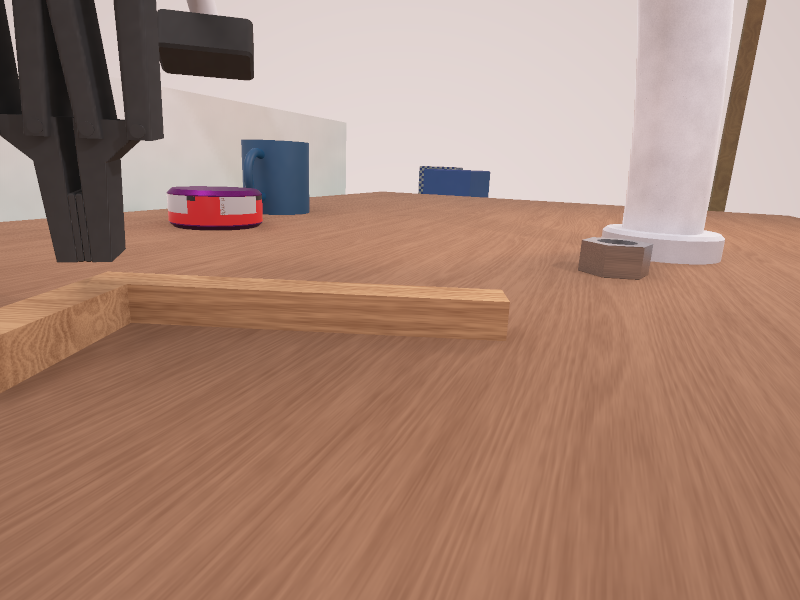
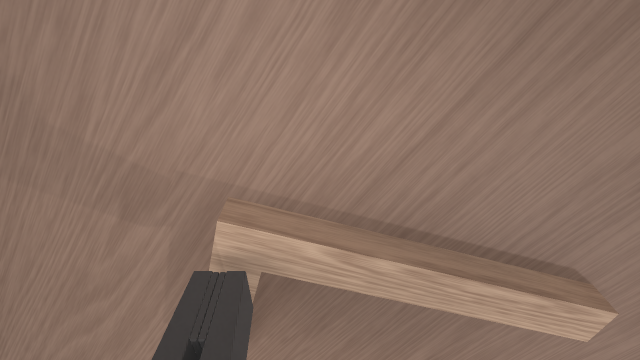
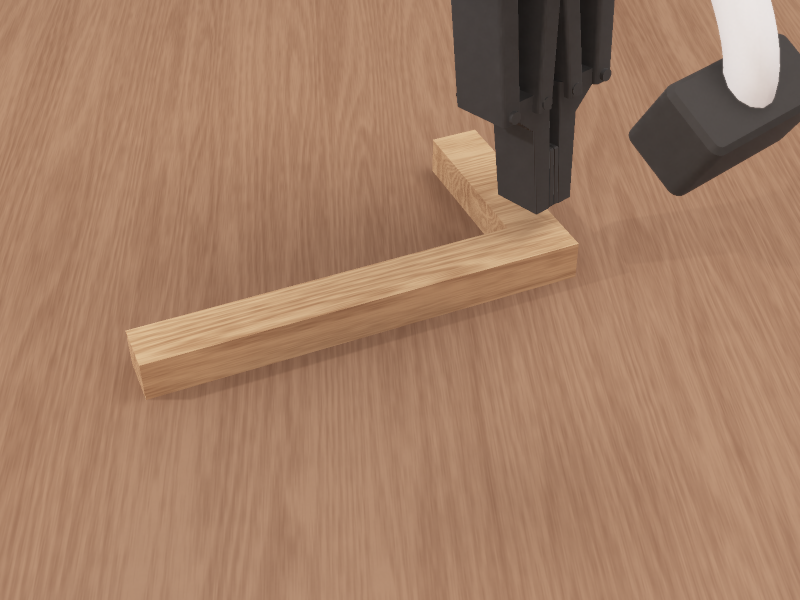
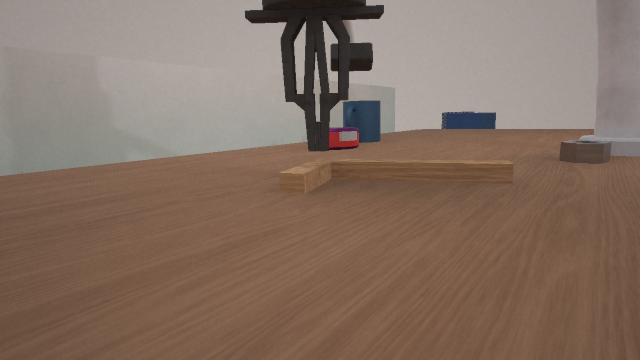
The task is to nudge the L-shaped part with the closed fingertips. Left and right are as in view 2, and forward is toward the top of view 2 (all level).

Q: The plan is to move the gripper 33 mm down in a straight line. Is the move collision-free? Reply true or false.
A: false
